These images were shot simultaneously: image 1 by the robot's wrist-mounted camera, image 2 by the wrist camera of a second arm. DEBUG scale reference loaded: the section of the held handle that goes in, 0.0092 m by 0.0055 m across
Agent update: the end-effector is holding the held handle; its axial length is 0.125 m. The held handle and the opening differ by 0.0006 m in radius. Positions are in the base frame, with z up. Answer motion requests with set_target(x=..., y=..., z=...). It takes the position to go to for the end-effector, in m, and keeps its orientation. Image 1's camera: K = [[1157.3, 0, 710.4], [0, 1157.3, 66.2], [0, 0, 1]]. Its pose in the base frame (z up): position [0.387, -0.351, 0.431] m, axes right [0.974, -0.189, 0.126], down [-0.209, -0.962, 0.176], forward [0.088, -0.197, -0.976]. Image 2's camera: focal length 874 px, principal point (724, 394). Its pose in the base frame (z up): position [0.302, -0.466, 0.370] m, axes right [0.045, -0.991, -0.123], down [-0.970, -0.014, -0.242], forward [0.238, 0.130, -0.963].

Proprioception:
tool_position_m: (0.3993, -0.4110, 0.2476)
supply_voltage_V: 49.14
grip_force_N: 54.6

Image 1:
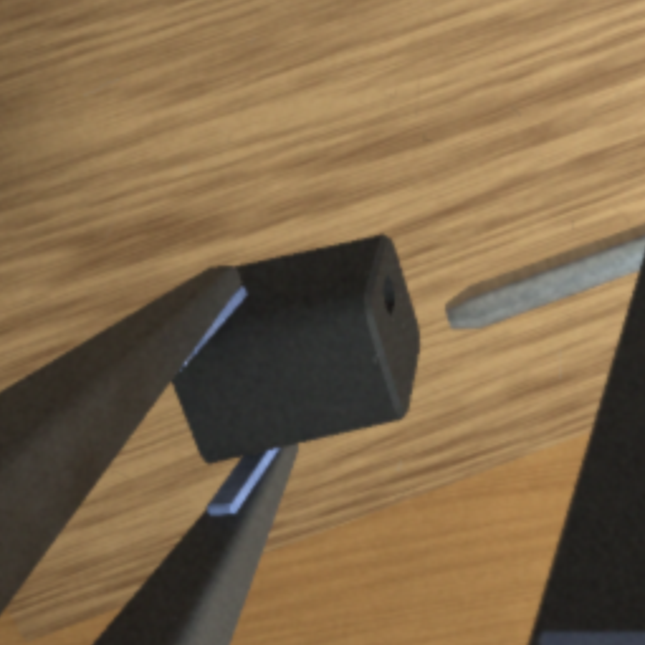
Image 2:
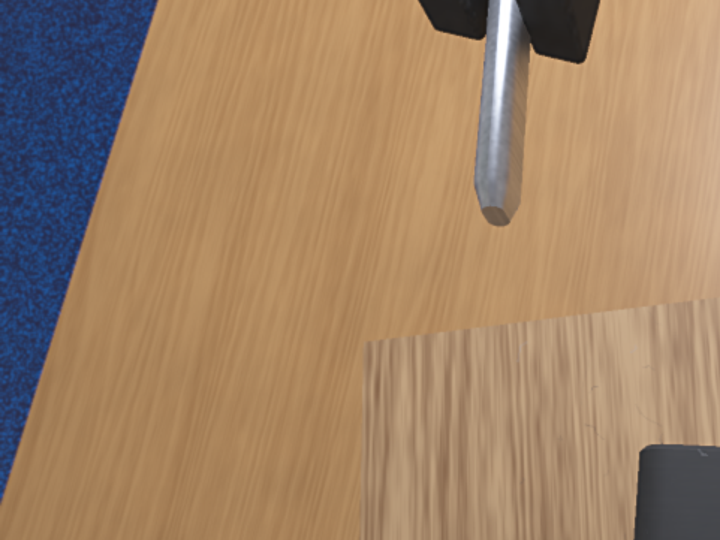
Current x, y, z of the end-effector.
(0.3993, -0.4110, 0.2476)
